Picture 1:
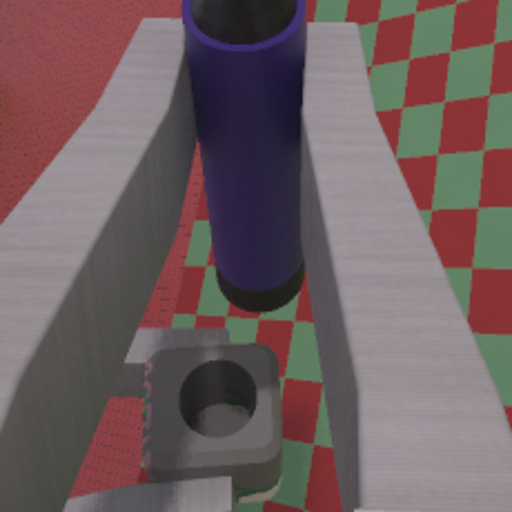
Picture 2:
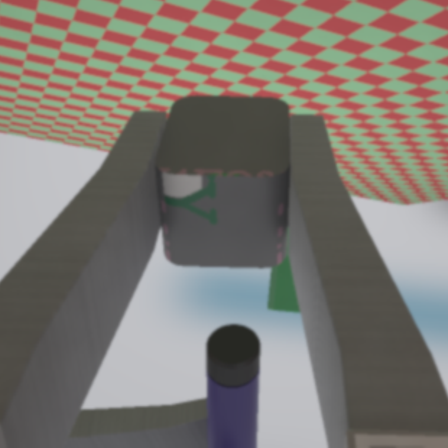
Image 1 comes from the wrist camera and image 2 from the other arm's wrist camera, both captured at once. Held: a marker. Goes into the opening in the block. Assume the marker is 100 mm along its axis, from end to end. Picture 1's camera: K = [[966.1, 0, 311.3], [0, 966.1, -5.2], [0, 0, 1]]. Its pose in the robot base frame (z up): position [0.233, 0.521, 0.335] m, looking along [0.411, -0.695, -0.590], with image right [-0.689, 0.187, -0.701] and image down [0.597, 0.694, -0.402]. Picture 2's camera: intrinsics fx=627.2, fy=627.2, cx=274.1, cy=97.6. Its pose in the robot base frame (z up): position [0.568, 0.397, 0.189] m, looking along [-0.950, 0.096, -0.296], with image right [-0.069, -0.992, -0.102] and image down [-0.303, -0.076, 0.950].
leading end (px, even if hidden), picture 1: (261, 273)
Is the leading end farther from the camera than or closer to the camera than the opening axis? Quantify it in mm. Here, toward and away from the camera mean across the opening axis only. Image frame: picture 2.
farther, 10.3 mm
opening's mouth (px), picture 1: (218, 397)
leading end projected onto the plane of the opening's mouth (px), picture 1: (260, 398)
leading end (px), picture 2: (233, 343)
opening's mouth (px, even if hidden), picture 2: (230, 222)
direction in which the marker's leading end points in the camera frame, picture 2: [0.04, -0.88, -0.47]
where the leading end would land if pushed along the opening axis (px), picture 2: (229, 196)
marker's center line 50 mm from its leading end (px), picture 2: (232, 439)
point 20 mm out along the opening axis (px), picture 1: (215, 361)
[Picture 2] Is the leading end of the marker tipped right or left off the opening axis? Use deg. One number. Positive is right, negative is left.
1
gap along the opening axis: 60.1 mm
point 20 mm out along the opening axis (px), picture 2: (231, 277)
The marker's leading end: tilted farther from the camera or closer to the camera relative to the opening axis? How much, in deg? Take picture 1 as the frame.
farther, 1°
